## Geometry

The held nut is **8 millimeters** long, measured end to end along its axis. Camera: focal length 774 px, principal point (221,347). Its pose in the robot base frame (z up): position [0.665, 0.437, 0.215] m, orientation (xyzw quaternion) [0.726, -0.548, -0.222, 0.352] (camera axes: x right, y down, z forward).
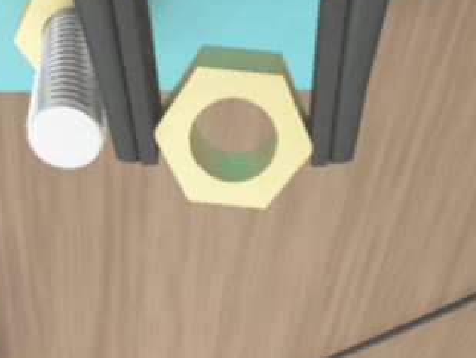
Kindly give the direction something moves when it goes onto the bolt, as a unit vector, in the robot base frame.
[0.00, 0.00, -1.00]

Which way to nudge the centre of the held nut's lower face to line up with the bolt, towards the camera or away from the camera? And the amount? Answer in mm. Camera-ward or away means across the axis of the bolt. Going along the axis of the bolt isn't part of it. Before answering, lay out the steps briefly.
Leading end at (235,113), bolt at (65,138)
Gap along the axis ≈ 2.1 mm
Pushed straight on, it lands at (234,104)
Its miss has a component of 38.1 px towards the camera
Scale that way ≈ 6.91 px/mm
Offset = 38.1 / 6.91 = 5.5 mm
Final answer: 5.5 mm away

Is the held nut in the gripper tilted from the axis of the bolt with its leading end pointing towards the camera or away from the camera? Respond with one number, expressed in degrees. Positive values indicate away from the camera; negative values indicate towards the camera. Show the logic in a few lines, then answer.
Leading end at (235,113)
10 mm back along its center line: (232,147)
If it were straight, that would be at (242,162)
The difference has a component of 13.7 px towards the camera
At about 7.42 px/mm, that's 13.7 / 7.42 = 1.8 mm
Its back end leans asin(1.8 / 10) = 10° that way, so its leading end points away from the camera
Final answer: +10

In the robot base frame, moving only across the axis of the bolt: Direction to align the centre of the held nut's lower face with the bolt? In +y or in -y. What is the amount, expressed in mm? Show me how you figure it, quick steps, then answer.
Move right ≈ -21.3 mm, along [0.24, -0.97, 0.00]
Move away from the camera ≈ 5.5 mm, along [-0.97, -0.24, 0.00]
y: -21.3 × -0.97 + 5.5 × -0.24 = 19.3 mm
Final answer: 19.3 mm +y

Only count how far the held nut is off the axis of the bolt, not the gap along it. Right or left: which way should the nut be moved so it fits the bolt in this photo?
left

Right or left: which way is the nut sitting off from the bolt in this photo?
right

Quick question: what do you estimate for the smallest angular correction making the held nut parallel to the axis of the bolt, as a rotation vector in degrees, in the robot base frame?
[9, -9, 0]

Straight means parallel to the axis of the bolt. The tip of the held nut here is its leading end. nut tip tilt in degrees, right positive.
7

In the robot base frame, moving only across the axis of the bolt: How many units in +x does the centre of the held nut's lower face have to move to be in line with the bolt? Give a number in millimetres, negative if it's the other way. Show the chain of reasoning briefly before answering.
Move right ≈ -21.3 mm, along [0.24, -0.97, 0.00]
Move away from the camera ≈ 5.5 mm, along [-0.97, -0.24, 0.00]
x: -21.3 × 0.24 + 5.5 × -0.97 = -10.4 mm
Final answer: -10.4

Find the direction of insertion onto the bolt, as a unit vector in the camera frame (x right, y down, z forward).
[-0.06, -0.75, 0.65]

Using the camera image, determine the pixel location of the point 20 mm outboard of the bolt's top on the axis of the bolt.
(52,242)
